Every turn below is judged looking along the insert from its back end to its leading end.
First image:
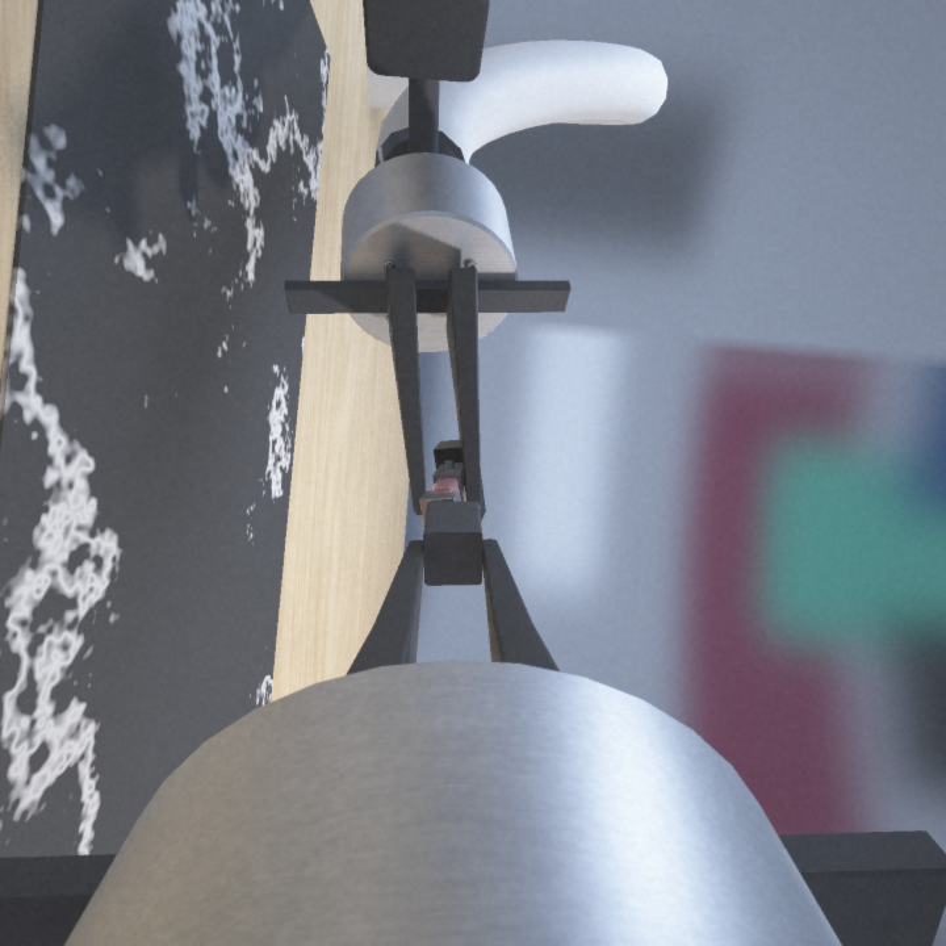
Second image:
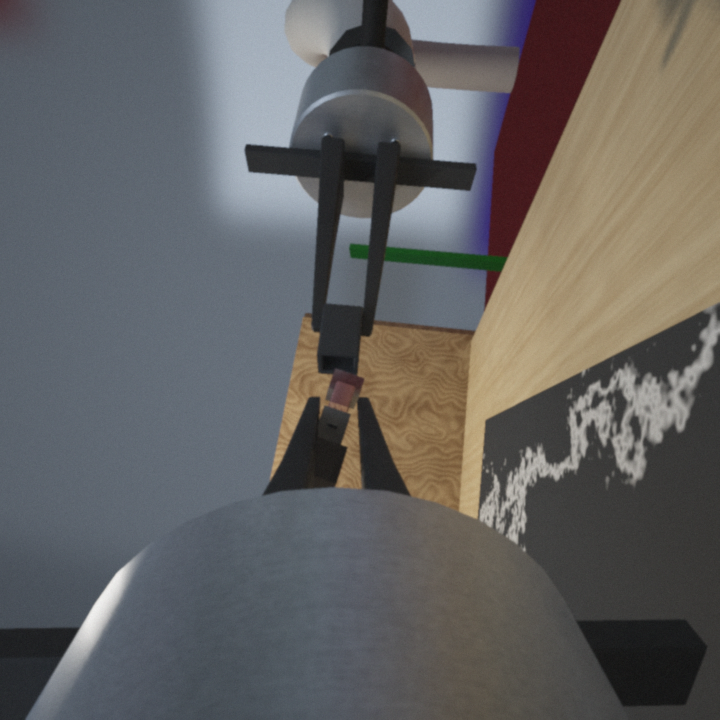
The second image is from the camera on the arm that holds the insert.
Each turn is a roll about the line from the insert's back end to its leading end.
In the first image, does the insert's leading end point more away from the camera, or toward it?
toward

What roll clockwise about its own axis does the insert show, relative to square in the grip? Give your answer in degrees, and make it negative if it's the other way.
7

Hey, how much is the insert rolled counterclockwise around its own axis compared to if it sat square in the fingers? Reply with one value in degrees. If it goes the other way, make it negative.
-7
